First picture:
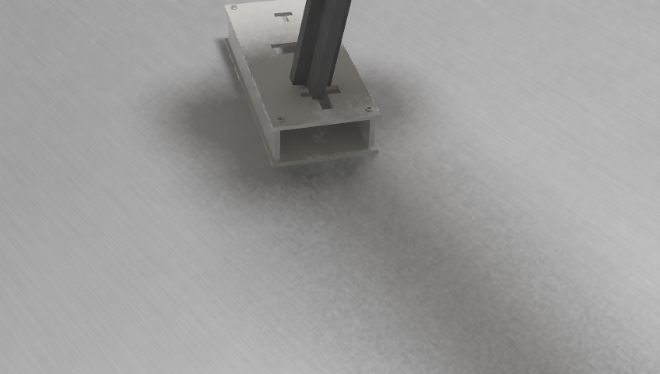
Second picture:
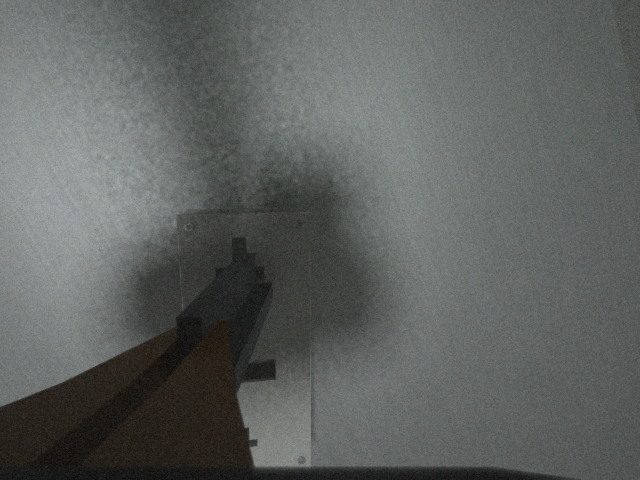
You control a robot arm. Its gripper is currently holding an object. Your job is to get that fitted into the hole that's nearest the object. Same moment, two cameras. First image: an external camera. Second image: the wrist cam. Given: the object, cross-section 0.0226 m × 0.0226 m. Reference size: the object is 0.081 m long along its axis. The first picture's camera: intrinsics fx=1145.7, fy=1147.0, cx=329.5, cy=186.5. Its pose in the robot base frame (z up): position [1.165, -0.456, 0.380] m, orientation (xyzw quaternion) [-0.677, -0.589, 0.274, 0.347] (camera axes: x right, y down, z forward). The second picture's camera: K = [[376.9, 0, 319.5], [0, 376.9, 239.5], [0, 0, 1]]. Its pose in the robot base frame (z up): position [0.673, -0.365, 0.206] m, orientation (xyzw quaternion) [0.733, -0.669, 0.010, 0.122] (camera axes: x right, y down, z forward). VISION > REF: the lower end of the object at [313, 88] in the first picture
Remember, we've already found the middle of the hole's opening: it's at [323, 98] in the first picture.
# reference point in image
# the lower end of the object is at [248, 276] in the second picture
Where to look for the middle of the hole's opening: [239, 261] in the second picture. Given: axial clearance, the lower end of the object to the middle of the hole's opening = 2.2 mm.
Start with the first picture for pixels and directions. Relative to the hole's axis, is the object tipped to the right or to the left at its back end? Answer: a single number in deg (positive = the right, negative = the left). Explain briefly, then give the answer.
Tip at [313, 88]
50 mm back along its center line: [331, 9]
If it were straight, that would be at [315, 10]
The difference has a component of 15.8 px to the right
At about 1.86 px/mm, that's 15.8 / 1.86 = 8.5 mm
Its back end leans asin(8.5 / 50) = 10° that way, so its tip points to the left
Answer: 10

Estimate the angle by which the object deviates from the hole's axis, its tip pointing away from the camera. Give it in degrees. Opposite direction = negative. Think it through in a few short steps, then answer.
Tip at [313, 88]
50 mm back along its center line: [331, 9]
If it were straight, that would be at [315, 10]
The difference has a component of 2.3 px further from the camera
At about 0.91 px/mm, that's 2.3 / 0.91 = 2.5 mm
Its back end leans asin(2.5 / 50) = 3° that way, so its tip points nearer to the camera
Answer: -3

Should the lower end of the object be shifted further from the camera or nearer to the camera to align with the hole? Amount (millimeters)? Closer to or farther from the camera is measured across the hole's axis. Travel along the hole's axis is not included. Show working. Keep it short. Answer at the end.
The first picture: tip at [313, 88], hole at [323, 98]
The second picture: tip at [248, 276], hole at [239, 261]
Let g be the gap along the axis, d the offset away from the first picture's camera, and s the offset to the right in the first picture
s ≈ -5.8 mm
In the first picture it looks 4.9 mm out along the axis: 0.84 g + 0.55 d = 4.9
In the second picture it looks 6.6 mm out along the axis: 0.22 g + 0.97 d - 0.11 s = 6.6
Solving: g = 2.1 mm, d = 5.7 mm
Answer: 5.7 mm nearer

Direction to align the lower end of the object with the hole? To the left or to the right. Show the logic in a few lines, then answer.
Tip at [313, 88], hole at [323, 98]
Gap along the axis ≈ 2.2 mm
Pushed straight in, it lands at [312, 92]
Its miss has a component of 10.3 px to the left
Scale that way ≈ 1.77 px/mm
Offset = 10.3 / 1.77 = 5.8 mm
Answer: right

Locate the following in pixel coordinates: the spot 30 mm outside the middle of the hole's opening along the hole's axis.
[324, 51]

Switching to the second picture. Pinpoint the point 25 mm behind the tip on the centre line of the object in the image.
[237, 292]

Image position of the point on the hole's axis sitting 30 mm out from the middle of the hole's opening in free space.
[237, 277]

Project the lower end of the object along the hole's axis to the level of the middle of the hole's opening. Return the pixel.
[248, 274]

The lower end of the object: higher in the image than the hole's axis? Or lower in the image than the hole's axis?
lower

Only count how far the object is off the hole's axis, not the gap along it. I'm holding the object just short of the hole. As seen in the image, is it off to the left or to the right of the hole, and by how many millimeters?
To the right, 4.0 mm

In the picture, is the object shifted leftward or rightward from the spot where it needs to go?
It's shifted rightward.
